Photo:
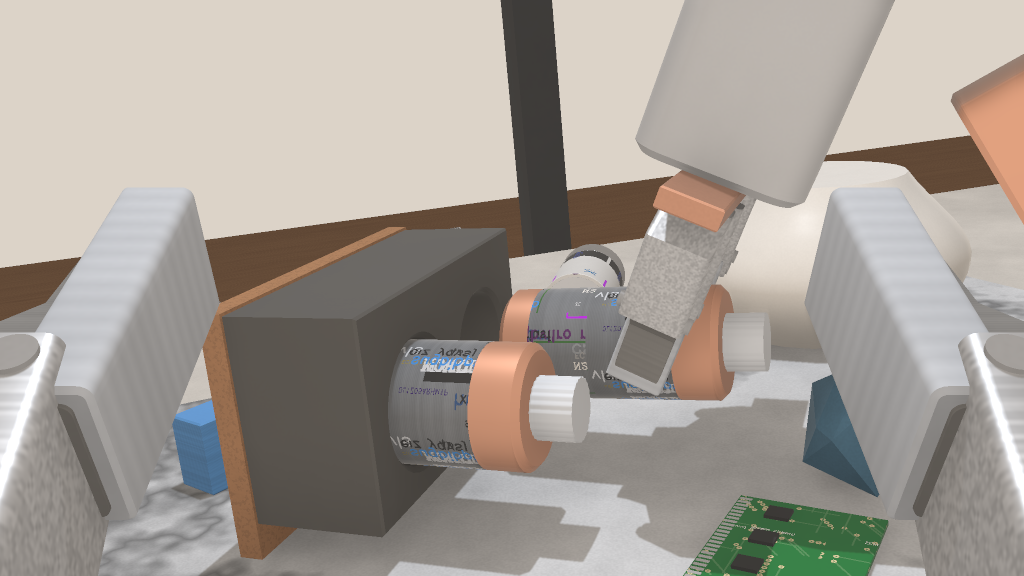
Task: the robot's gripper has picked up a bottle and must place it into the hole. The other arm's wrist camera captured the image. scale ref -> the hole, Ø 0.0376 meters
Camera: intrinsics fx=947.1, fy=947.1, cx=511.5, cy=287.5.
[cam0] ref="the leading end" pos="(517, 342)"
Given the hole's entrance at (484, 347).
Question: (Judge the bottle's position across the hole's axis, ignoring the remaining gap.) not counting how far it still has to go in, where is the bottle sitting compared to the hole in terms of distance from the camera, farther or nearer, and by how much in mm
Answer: farther, 3.7 mm

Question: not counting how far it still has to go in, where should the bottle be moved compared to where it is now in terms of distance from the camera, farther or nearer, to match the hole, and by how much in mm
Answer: nearer, 3.7 mm

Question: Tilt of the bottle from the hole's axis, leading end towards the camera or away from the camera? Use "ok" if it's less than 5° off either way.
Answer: ok

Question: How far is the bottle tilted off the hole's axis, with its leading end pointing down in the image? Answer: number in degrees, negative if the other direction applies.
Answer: 1.5
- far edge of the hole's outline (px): (504, 347)
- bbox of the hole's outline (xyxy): [461, 291, 504, 403]
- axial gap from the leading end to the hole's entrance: 0.0107 m
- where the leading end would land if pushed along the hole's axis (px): (488, 342)
